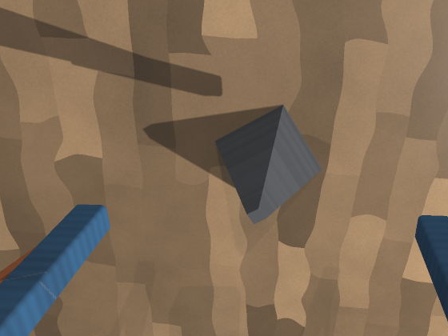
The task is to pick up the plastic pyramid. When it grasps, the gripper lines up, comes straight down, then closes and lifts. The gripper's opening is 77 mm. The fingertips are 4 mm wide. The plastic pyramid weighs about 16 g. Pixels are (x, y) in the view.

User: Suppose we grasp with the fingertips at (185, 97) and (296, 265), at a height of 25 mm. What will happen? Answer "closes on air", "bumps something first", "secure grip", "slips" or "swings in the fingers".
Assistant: secure grip
